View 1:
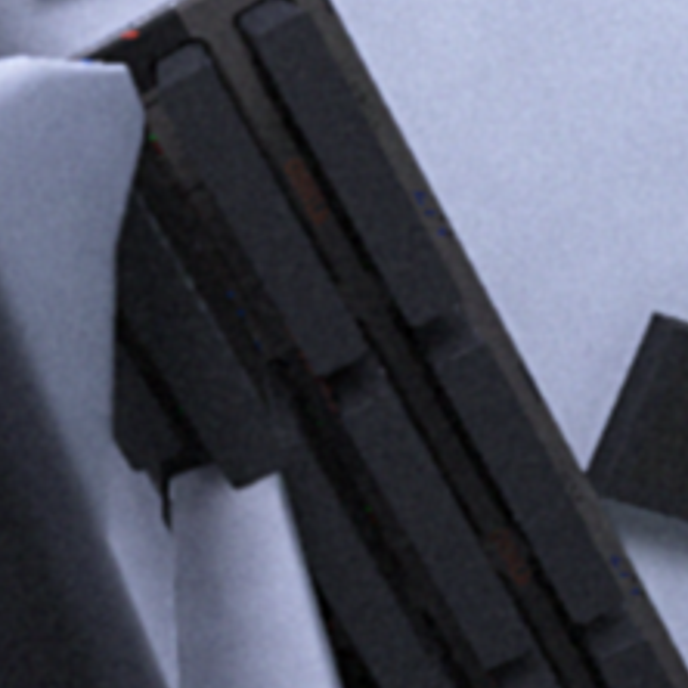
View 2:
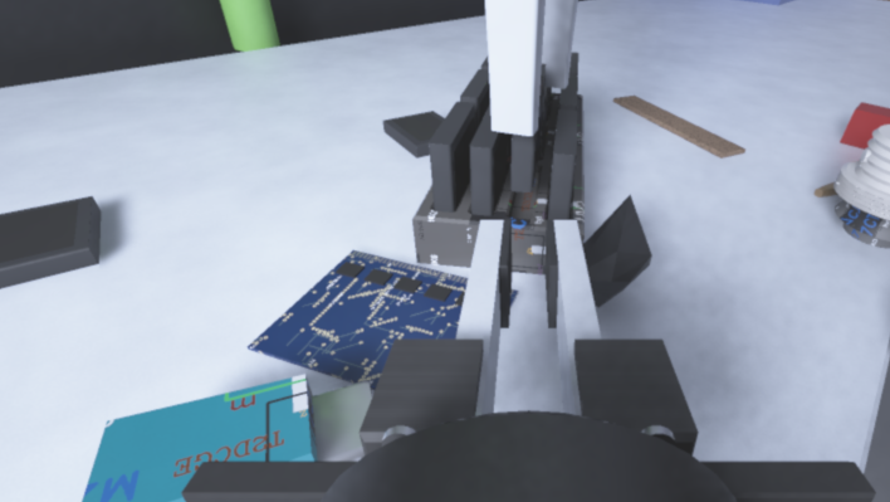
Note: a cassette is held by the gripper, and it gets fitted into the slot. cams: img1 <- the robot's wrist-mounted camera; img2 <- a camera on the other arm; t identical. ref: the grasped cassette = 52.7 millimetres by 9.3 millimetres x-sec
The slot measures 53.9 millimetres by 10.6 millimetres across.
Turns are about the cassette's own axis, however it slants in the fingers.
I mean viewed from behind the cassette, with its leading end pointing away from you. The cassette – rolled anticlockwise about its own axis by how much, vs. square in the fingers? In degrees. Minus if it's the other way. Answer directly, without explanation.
9
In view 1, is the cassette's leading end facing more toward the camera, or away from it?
Away
